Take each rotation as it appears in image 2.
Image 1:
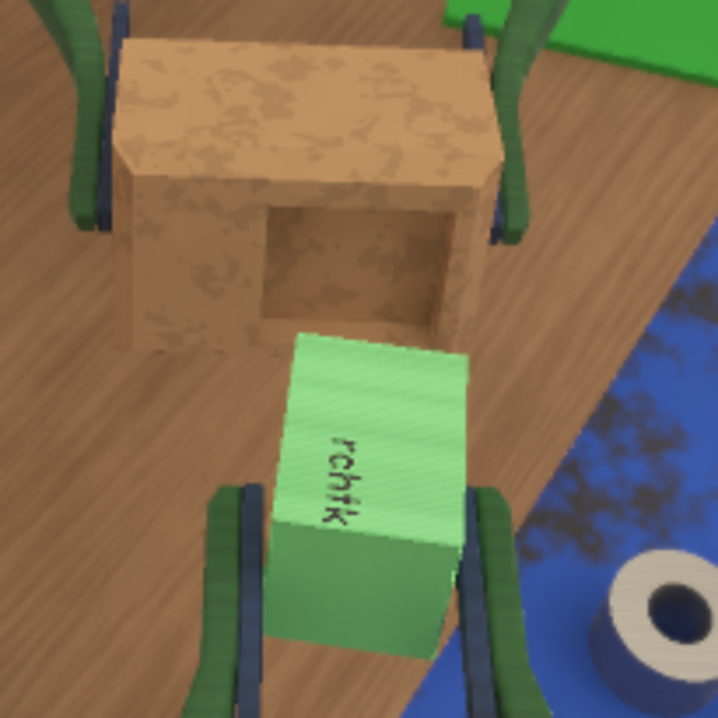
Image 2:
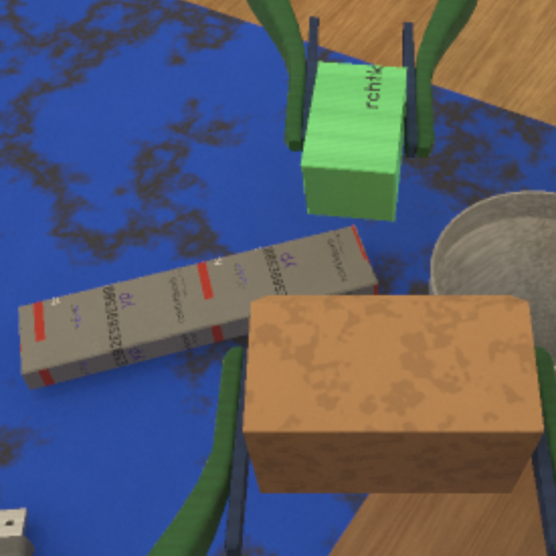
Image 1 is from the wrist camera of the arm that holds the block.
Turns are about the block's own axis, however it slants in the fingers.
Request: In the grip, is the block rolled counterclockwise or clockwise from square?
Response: Counterclockwise

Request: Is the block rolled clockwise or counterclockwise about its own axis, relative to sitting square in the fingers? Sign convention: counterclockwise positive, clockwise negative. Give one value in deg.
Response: 5
